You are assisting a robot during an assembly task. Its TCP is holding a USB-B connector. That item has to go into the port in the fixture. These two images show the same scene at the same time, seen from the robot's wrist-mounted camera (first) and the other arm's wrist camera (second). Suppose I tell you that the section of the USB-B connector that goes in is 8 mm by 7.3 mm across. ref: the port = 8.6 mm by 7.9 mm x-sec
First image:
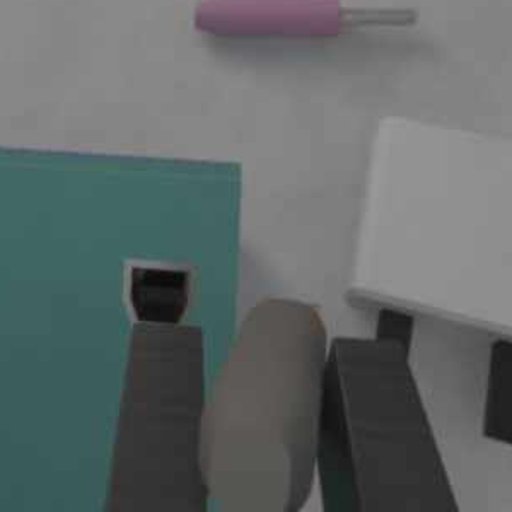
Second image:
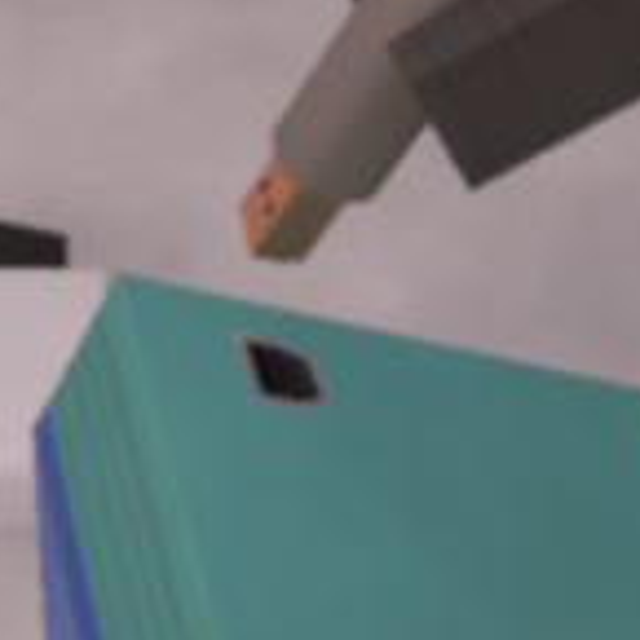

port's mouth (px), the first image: (159,295)
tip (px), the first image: (289,326)
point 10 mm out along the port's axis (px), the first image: (153,313)
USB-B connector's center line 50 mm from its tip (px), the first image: (252,462)
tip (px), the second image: (271,238)
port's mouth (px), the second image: (284,373)
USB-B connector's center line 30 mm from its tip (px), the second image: (406,44)
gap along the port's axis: 3.6 mm
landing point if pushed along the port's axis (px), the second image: (257,261)
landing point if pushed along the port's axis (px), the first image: (288,319)
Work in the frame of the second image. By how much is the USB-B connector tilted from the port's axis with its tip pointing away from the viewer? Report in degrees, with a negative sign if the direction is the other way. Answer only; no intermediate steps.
+6
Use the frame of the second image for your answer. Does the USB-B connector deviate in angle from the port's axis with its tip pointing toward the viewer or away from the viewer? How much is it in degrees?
away, 6°
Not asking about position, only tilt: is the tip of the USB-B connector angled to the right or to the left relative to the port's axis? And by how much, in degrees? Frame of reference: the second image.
left, 3°
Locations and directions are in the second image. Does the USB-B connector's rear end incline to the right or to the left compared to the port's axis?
right
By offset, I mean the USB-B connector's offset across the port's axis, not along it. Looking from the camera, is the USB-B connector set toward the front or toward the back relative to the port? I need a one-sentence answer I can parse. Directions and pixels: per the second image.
It is set toward the back.
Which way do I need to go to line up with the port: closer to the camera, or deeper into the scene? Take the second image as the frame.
Closer to the camera.
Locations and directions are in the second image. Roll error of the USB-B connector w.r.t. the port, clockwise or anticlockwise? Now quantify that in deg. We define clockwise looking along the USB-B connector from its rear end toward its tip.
clockwise, 1°
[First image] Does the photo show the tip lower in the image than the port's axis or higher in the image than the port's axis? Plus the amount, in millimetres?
lower, 2.8 mm
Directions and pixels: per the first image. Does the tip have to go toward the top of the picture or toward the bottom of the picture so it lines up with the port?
up
